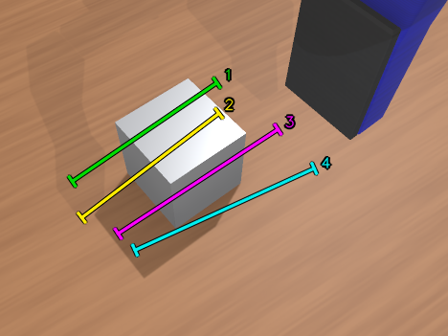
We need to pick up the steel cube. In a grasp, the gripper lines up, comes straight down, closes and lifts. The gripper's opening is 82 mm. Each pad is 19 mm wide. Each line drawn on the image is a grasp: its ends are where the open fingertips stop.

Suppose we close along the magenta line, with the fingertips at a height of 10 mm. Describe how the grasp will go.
It's held firmly, and lifts cleanly.
